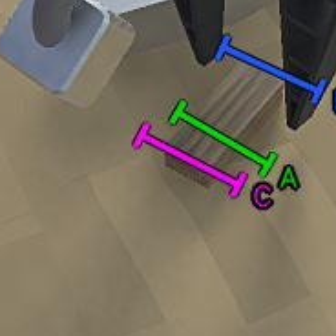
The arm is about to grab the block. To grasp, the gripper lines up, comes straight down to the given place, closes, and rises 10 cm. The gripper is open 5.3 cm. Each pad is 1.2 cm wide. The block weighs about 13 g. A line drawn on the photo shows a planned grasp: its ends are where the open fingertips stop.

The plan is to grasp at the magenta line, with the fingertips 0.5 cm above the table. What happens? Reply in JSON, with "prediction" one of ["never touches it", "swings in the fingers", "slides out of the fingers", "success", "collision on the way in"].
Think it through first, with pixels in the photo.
Open fingertips: (141, 135) and (238, 184)
Way in: clear.
The fingers overlap it by 1.0 cm from their tips.
Width at the pads: 2.4 cm
Once gripped, the pads press on it head-on.
Weight: about 13 g
Center of mass: (224, 123), 2.6 cm horizontally from the middle of where it's gripped
The pads can hold that.
Answer: {"prediction": "success"}
